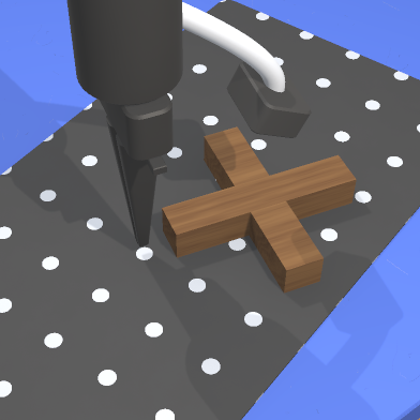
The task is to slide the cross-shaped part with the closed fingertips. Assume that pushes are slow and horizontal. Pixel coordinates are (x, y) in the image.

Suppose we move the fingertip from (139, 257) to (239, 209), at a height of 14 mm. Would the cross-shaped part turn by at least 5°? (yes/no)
no
